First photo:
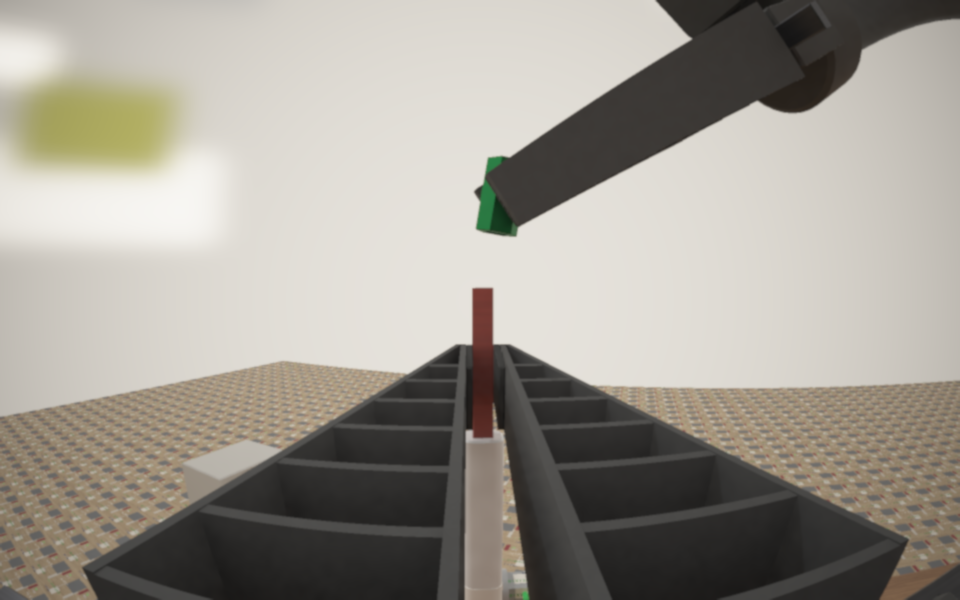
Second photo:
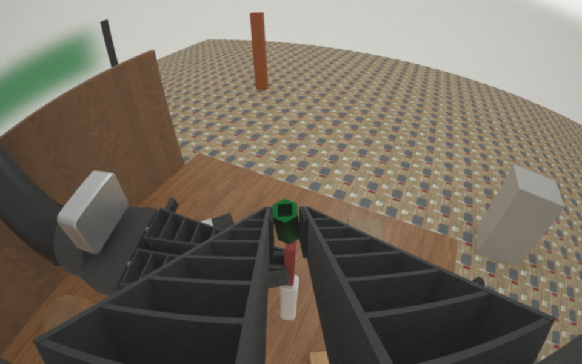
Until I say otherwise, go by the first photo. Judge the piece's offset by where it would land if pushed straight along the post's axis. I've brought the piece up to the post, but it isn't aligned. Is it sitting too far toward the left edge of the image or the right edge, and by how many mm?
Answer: The right edge, 4 mm
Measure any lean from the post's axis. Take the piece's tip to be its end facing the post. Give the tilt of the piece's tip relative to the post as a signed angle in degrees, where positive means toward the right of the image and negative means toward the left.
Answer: -10°
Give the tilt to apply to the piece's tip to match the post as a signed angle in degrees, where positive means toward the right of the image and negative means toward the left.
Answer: +10°
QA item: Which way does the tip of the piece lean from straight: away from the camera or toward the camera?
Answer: The tip leans 4° away from the camera.
